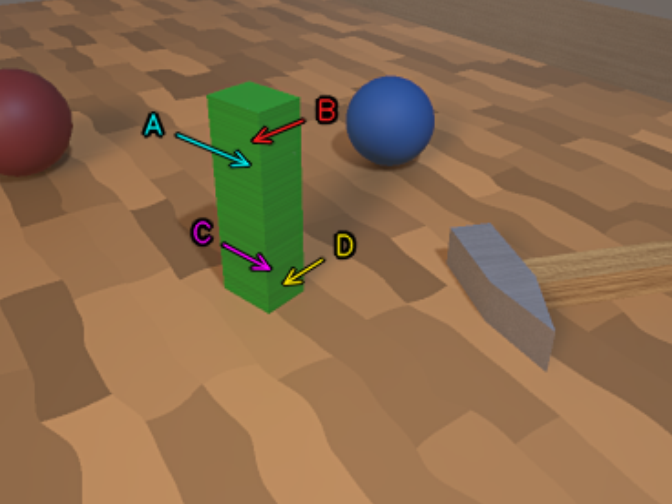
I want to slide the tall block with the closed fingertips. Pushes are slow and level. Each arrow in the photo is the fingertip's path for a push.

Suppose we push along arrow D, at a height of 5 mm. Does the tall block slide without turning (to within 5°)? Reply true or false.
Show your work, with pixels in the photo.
The push goes from (322, 259) to (285, 283).
In the photo, it goes mostly left.
The center of mass is at (259, 200). Projected to the push's height, it's at (263, 281).
The push's line passes below the center of mass.
Pushing left, below the center of mass, turns it clockwise.
Answer: false
